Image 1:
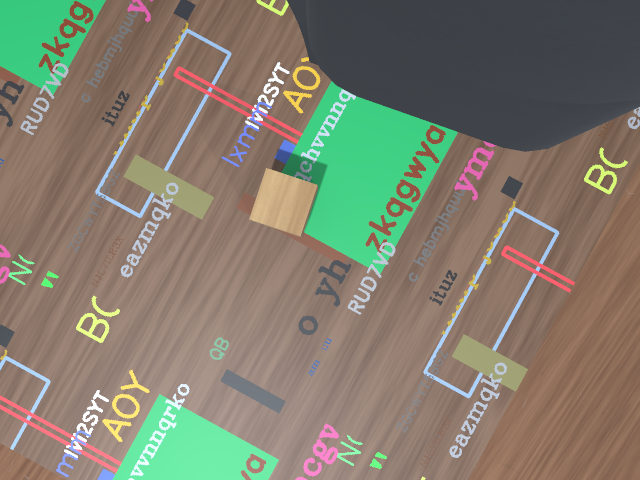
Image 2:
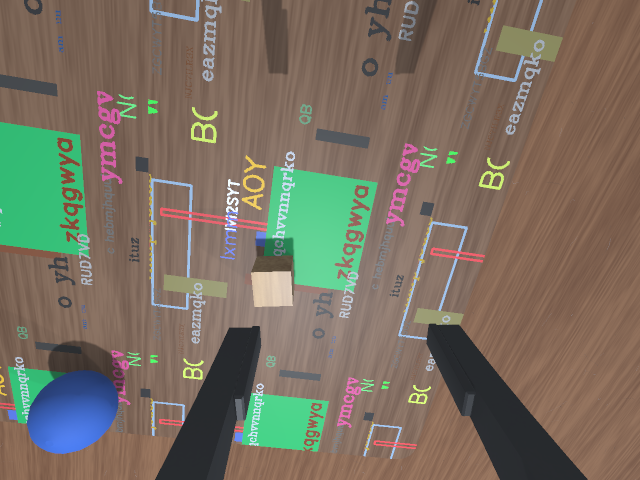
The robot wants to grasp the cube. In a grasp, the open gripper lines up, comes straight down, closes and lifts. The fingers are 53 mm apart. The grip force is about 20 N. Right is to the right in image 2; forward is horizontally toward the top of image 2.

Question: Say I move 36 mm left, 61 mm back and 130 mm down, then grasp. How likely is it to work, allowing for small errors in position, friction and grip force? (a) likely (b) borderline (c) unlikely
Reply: b
